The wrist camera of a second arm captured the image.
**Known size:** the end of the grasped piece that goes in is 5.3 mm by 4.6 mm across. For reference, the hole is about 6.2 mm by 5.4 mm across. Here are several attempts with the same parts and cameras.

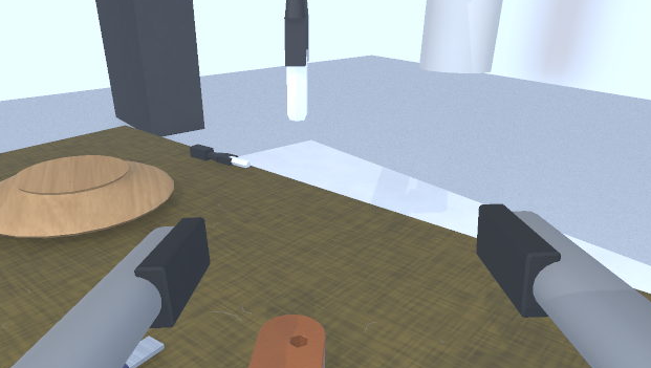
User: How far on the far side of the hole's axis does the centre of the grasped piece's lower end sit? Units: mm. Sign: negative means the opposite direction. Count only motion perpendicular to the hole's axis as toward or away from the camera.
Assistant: 0.0
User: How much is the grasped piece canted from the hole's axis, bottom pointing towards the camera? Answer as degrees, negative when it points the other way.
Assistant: 0.0

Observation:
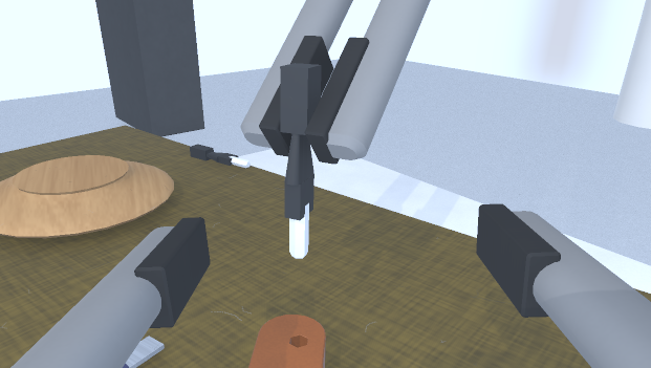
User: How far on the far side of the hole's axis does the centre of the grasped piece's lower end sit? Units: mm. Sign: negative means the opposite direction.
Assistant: 1.4
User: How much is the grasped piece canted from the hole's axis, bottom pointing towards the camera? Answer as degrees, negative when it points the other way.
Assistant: 2.3

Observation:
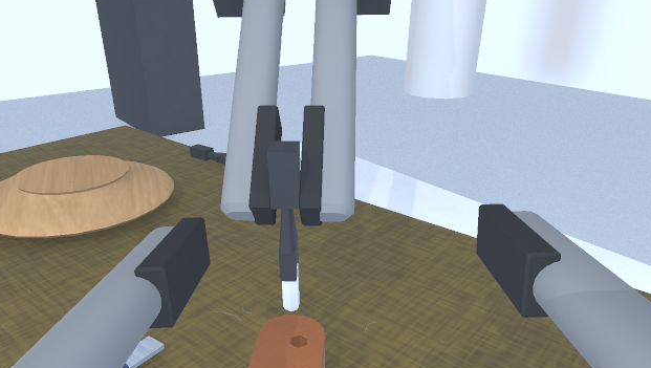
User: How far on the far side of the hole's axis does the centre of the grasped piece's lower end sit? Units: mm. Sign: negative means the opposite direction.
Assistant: 2.2
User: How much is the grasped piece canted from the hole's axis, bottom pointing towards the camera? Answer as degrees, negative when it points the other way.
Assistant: -3.5

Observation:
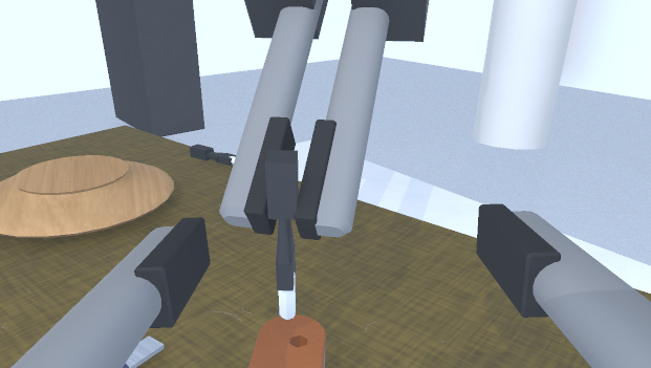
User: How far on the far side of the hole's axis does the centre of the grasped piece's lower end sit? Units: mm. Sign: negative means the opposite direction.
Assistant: 0.1
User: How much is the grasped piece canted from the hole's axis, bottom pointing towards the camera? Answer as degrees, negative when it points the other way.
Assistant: -4.9

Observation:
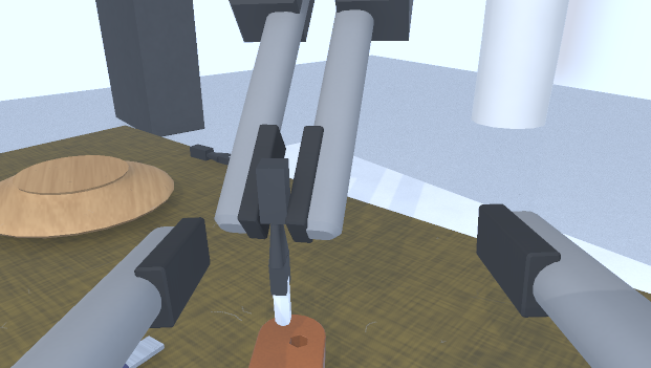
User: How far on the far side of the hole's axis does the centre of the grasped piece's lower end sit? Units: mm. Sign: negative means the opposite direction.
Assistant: 2.1
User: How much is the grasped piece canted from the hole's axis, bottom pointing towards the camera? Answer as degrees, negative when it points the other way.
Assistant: -0.4

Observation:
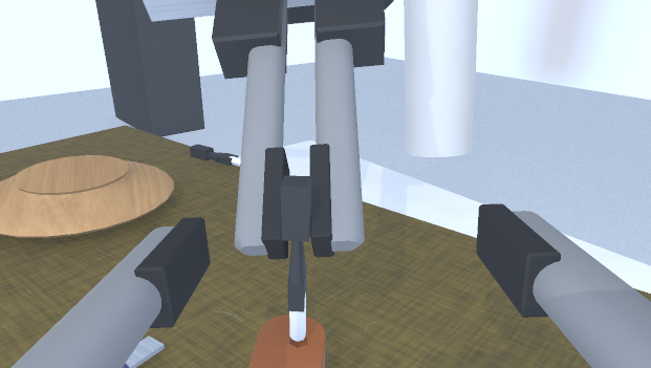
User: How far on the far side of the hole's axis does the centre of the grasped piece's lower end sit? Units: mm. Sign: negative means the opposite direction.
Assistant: 0.0
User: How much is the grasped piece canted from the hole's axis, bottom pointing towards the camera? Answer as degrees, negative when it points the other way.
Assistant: 0.0

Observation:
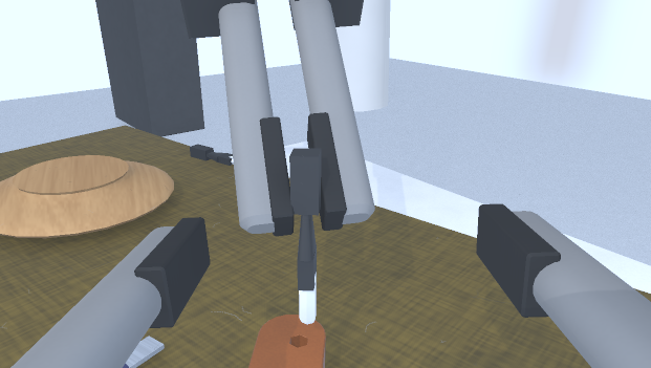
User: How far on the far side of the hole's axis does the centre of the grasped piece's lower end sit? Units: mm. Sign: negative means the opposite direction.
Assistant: -1.5
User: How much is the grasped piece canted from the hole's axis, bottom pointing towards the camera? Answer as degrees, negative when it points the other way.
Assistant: 2.7

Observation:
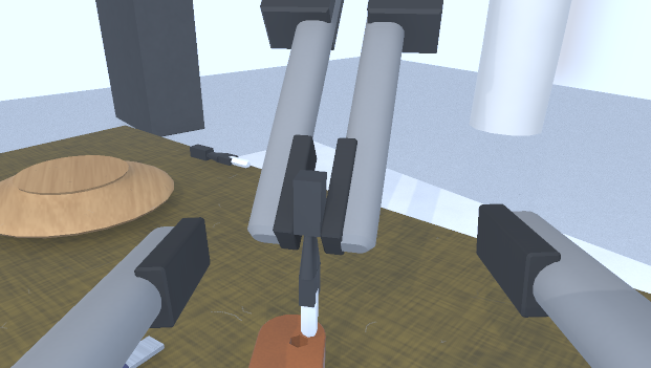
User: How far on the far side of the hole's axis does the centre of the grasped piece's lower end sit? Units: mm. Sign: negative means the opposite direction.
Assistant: 0.4
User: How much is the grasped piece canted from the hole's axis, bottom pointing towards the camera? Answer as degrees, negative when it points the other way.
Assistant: 0.0
